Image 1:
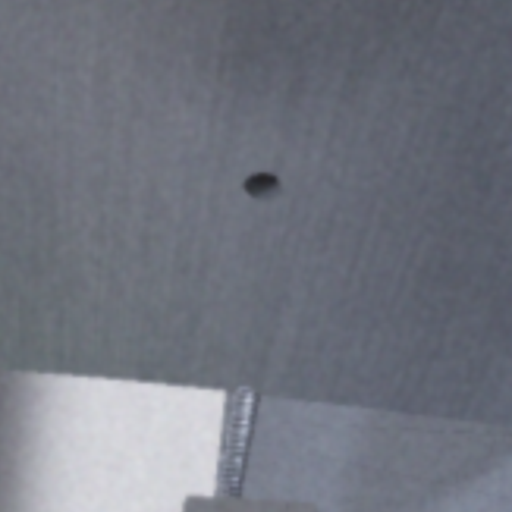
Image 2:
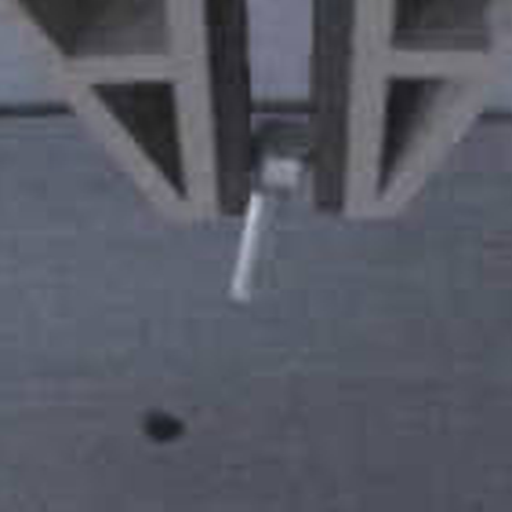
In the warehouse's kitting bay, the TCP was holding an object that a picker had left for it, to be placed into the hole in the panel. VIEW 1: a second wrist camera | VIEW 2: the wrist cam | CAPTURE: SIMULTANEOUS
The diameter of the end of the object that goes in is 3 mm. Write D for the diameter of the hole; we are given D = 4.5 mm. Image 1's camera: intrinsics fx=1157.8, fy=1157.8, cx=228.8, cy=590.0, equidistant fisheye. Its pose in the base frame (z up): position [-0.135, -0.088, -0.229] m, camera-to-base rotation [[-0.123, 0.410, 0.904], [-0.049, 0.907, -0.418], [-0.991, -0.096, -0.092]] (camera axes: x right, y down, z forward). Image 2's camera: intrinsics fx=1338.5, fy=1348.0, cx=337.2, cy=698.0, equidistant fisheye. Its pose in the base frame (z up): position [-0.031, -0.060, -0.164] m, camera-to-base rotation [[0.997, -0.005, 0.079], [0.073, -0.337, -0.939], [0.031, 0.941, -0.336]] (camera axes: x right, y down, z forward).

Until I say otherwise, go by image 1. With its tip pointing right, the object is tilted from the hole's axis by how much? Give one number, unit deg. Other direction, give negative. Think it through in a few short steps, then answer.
Tip at (247, 393)
10 mm back along its center line: (231, 473)
If it were straight, that would be at (244, 470)
The difference has a component of 12.3 px left
At about 9.32 px/mm, that's 12.3 / 9.32 = 1.3 mm
Its back end leans asin(1.3 / 10) = 7° that way, so its tip points right
=> 7
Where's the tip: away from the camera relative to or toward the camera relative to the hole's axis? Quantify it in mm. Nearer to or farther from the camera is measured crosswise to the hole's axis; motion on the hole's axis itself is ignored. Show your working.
Image 1: tip at (247, 393), hole at (263, 186)
Image 2: tip at (247, 287), hole at (164, 423)
Let g be the gap along the axis, d the offset away from image 1's camera, and s the offset to the right in image 1
s ≈ -0.6 mm
In image 1 it looks 23.1 mm out along the axis: 0.71 g + 0.7 d = 23.1
In image 2 it looks 8.6 mm across the axis (right is positive): 1.0 d - 0.02 s = 8.6
Solving: g = 24.1 mm, d = 8.6 mm
=> away, 8.6 mm
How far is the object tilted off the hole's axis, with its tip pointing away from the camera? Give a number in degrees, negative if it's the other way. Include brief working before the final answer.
If it were straight, the object would be seen about 55° from end-on
It's seen about 61° from end-on
Its back end leans 61 - 55 = 6° away from the camera, so its tip points toward the camera
=> -6
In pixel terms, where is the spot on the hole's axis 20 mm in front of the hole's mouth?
(257, 318)
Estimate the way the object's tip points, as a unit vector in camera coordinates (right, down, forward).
[0.18, -0.93, 0.33]
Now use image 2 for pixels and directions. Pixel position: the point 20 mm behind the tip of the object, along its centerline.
(277, 164)
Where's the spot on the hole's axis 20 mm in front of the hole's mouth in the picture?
(155, 315)
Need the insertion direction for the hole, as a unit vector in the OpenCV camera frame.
[-0.07, 0.34, 0.94]
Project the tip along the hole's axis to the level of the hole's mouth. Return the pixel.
(244, 420)
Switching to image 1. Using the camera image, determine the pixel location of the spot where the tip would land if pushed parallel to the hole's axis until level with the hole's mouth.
(255, 235)
